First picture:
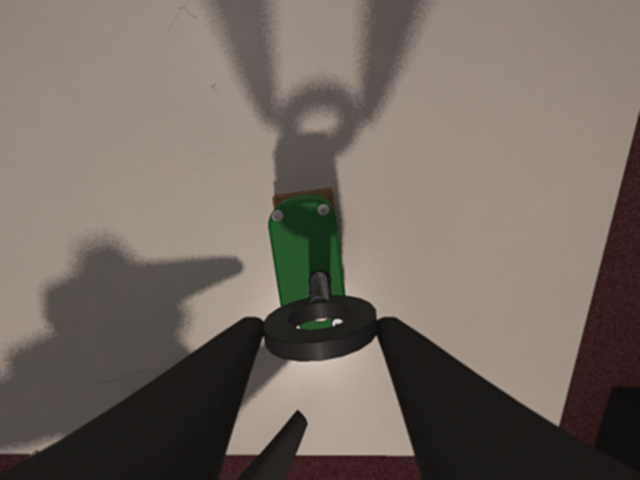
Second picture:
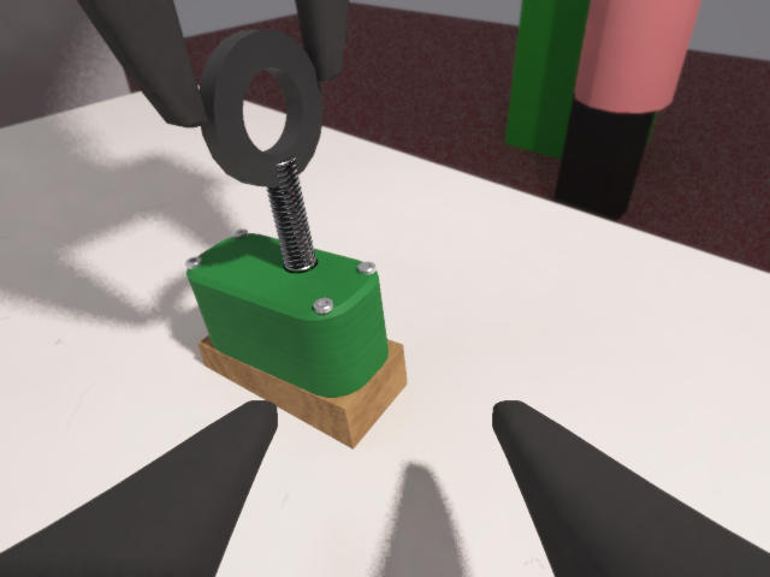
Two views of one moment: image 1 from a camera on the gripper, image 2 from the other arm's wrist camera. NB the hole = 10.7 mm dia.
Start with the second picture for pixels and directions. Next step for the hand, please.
It's lined up and straight, so slide it straight in.
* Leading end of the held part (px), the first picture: [320, 281]
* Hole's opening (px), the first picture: [320, 281]
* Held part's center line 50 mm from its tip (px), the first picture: [320, 328]
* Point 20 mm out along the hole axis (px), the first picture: [320, 296]
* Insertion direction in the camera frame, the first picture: [0.00, -0.19, 0.98]
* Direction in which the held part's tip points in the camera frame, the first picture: [0.00, -0.19, 0.98]
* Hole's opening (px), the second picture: [301, 264]
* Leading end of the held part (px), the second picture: [300, 263]
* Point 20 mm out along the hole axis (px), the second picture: [287, 205]
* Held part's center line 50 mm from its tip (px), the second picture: [263, 97]
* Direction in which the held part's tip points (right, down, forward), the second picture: [0.11, 0.82, 0.56]
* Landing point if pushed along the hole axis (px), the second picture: [301, 264]
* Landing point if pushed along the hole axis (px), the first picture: [320, 281]
